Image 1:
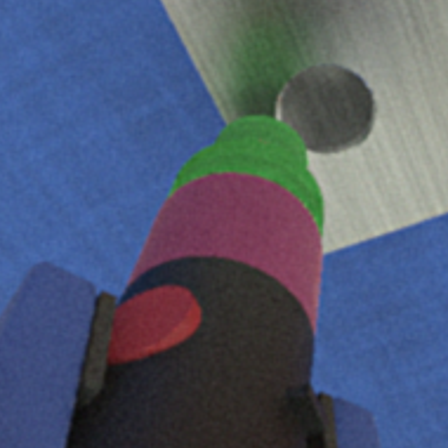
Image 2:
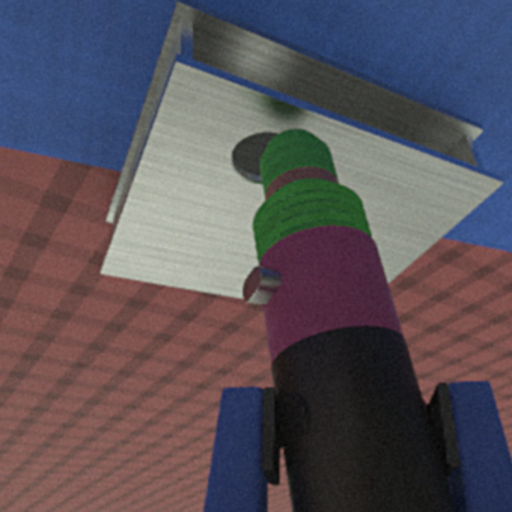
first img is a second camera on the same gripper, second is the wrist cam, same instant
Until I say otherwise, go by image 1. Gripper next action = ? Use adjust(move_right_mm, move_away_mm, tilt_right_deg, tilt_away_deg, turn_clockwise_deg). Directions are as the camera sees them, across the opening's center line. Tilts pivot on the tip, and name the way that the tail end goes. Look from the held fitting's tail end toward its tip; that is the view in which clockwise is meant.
adjust(12.0, -4.9, 3, 2, 0)
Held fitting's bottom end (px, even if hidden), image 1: (262, 149)
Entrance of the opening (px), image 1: (326, 112)
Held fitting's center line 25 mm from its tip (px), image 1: (246, 213)
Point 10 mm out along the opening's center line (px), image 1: (326, 135)
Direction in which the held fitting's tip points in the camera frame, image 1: [0.07, -0.57, 0.82]
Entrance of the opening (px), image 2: (265, 159)
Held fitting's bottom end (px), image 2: (292, 149)
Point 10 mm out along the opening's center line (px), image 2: (268, 186)
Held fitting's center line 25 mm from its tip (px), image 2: (309, 225)
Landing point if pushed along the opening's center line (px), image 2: (289, 127)
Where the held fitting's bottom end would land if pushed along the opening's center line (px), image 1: (265, 130)
